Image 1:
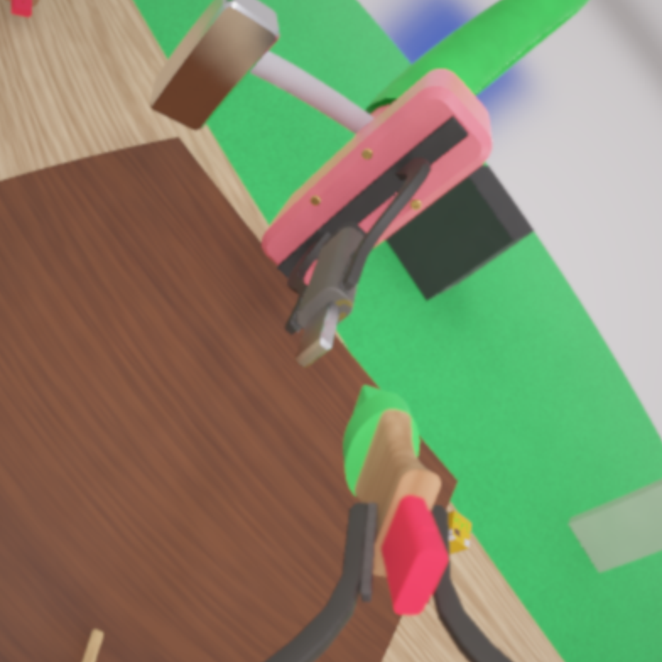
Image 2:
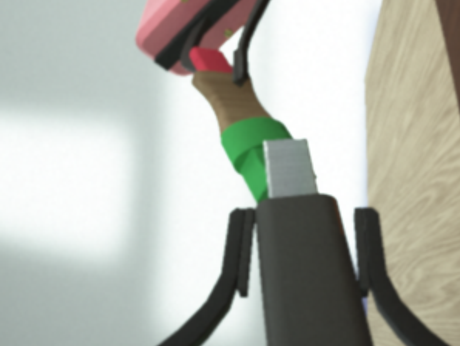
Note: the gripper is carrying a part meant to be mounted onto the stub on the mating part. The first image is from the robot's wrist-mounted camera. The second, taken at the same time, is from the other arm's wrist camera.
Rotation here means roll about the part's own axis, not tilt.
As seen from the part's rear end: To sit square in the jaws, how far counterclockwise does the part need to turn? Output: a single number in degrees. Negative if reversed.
18
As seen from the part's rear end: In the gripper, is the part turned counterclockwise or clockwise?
clockwise
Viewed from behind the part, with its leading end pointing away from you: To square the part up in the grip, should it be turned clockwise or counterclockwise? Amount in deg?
18° counterclockwise
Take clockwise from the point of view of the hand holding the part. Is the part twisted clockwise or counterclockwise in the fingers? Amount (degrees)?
18° clockwise
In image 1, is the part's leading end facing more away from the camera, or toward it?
away
